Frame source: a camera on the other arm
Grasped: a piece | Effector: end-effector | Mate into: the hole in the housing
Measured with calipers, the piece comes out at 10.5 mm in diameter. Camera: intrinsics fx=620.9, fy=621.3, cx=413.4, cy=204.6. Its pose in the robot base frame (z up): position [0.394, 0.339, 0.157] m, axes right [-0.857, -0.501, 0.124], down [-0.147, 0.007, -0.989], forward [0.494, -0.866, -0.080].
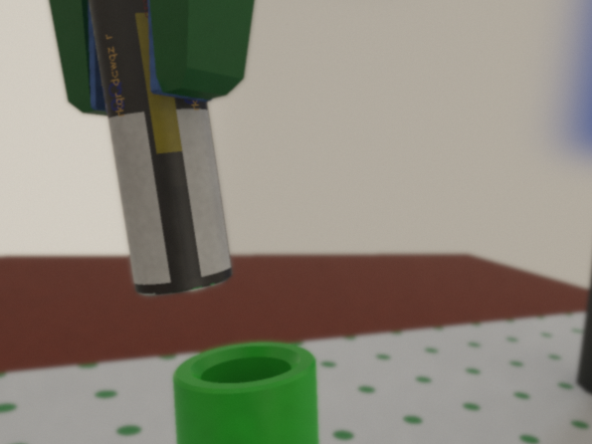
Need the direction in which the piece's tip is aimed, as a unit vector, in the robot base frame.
[-0.20, -0.13, -0.97]
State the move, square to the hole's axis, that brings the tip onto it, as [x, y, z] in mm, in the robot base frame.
[-1.1, -7.5, 0.8]
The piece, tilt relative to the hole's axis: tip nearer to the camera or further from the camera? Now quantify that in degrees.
2° nearer
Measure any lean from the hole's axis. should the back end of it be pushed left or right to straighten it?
right
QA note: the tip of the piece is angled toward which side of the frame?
Right
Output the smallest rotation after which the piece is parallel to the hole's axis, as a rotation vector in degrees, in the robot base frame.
[2, -5, 0]
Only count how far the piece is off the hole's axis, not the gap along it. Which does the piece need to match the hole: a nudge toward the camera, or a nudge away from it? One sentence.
It needs a nudge away from the camera.
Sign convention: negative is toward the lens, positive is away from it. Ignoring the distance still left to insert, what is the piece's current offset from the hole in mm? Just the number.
-4.1
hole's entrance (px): (246, 362)
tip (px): (185, 285)
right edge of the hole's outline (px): (290, 357)
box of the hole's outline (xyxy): [200, 348, 291, 379]
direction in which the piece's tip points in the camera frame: [0.12, 0.99, 0.09]
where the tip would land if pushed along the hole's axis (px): (191, 381)
